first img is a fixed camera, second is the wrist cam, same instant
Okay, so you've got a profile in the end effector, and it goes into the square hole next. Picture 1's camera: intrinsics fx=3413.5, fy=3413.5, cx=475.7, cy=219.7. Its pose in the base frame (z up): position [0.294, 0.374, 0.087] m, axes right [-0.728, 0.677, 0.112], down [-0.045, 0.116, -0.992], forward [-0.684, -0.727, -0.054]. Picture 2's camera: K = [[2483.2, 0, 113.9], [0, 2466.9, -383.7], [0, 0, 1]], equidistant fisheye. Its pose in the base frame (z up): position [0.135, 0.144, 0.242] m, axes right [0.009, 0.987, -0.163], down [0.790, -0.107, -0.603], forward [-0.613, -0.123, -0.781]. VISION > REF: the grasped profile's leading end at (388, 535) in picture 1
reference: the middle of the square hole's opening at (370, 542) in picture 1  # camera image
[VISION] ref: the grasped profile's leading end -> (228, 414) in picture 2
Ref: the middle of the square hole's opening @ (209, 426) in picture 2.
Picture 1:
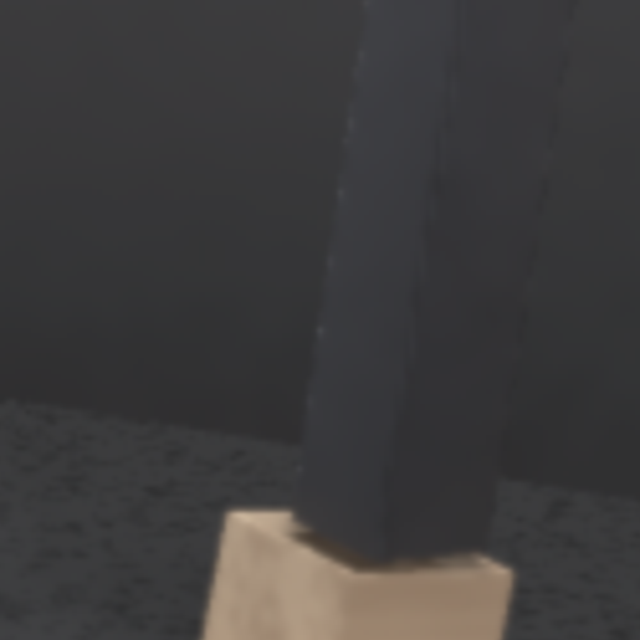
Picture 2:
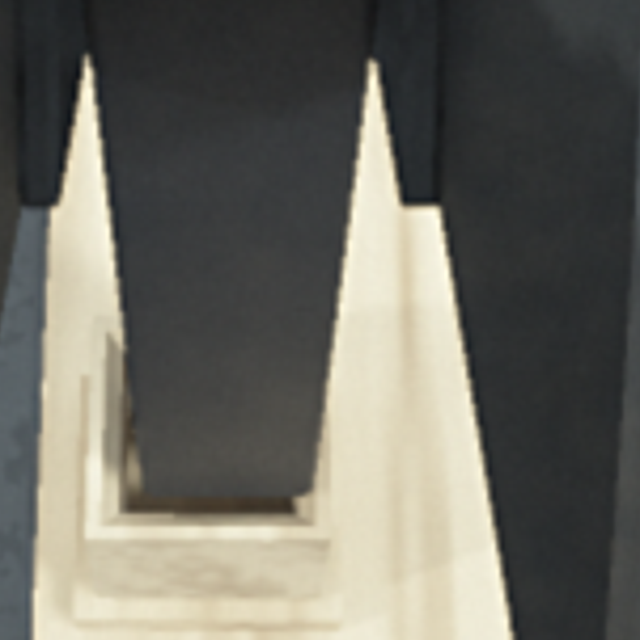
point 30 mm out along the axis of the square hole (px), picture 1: (427, 257)
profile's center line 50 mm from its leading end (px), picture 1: (463, 51)
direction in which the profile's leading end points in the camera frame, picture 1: [-0.15, 0.97, 0.18]
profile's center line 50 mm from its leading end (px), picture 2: (229, 217)
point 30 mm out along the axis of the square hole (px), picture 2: (209, 303)
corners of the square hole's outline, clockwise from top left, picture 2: (122, 344), (297, 345), (298, 510), (118, 509)
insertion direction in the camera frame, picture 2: [0.03, 0.61, 0.79]
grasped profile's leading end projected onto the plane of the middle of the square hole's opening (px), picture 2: (228, 419)
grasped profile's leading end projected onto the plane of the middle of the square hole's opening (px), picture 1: (386, 547)

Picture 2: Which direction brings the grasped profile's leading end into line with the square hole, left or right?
left

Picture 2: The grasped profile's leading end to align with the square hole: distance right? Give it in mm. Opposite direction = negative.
-1.7

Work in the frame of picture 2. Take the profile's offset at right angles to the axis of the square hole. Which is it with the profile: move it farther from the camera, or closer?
Move it closer to the camera, 0.7 mm.

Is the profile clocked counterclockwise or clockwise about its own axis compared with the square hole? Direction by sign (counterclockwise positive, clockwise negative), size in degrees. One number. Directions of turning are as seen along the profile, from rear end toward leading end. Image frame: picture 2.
0

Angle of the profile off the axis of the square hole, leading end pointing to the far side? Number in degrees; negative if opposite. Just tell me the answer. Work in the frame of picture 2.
3

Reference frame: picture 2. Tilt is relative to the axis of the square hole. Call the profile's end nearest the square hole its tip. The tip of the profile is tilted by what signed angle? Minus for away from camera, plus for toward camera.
-3°
